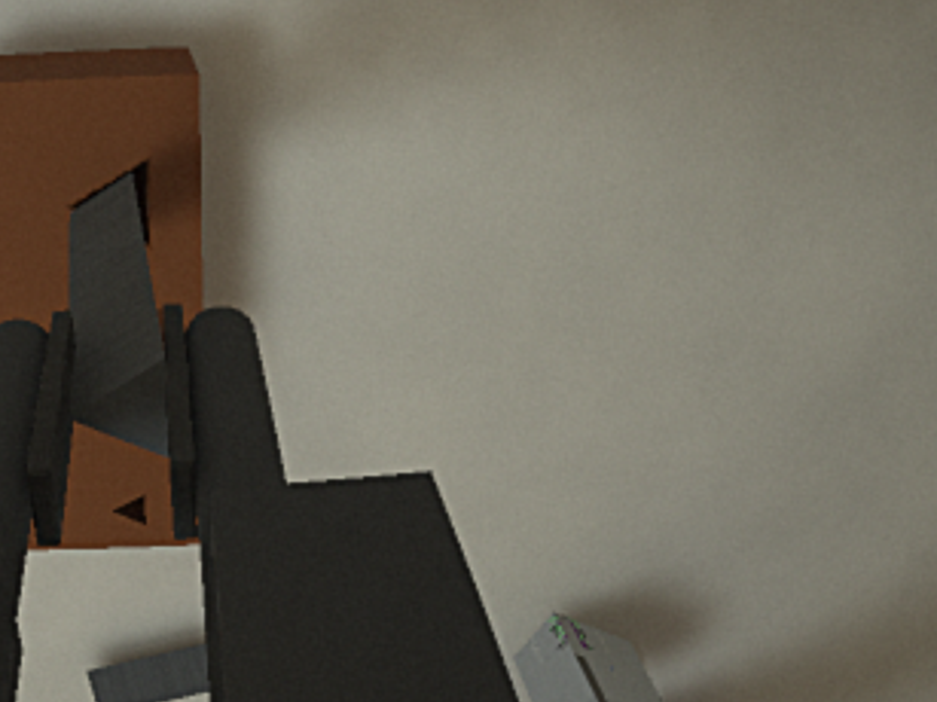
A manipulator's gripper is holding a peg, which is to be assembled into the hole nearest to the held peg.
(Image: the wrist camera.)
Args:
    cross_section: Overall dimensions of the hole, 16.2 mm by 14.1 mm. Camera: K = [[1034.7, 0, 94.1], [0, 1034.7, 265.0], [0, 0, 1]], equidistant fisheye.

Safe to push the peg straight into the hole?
Not yet. Turn the peg 2.4 degrees clockwise, as seen from its rear end. Move the peg 1.8 mm right and 1.0 mm away from the camera. Then slide it straight in.
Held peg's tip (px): x=112, y=209
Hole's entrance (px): x=122, y=204
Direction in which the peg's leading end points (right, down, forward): [-0.02, -0.37, 0.93]
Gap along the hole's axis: 5.3 mm
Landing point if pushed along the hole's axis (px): x=112, y=199
